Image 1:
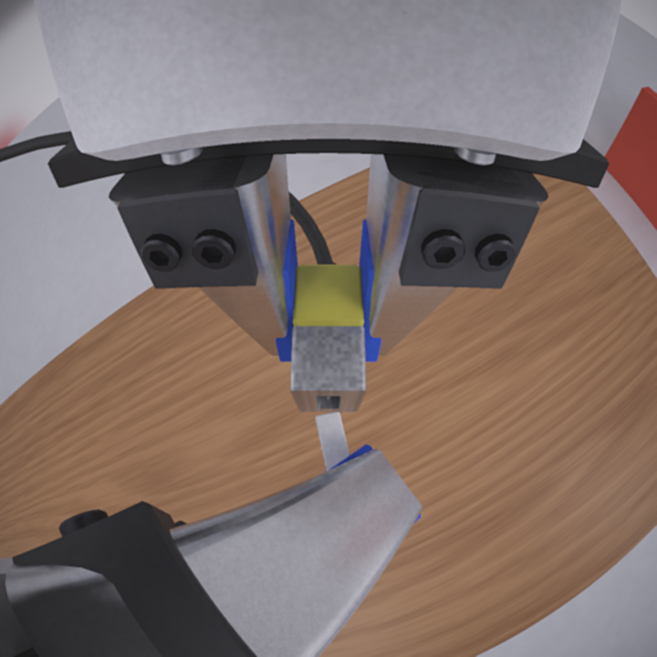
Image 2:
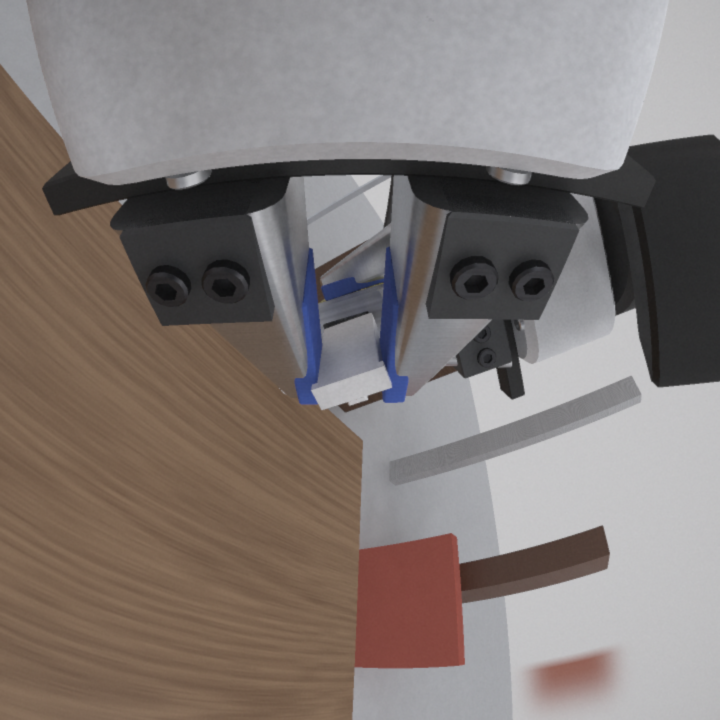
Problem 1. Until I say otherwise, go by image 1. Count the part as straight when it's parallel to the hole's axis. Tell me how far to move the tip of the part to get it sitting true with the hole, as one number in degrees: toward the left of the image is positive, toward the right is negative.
-12°
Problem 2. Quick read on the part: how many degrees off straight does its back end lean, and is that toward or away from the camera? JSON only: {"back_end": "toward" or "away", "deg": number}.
{"back_end": "toward", "deg": 8}
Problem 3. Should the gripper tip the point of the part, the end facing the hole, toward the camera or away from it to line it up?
Toward the camera
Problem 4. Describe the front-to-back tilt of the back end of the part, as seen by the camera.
Leaning toward the camera
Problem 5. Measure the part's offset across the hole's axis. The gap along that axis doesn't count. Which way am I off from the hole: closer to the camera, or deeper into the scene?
Closer to the camera.
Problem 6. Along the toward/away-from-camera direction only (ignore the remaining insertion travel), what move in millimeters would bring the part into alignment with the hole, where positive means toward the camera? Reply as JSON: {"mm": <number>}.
{"mm": -1.7}
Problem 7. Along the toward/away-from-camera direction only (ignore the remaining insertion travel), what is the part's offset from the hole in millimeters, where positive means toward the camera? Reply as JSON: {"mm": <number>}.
{"mm": 1.7}
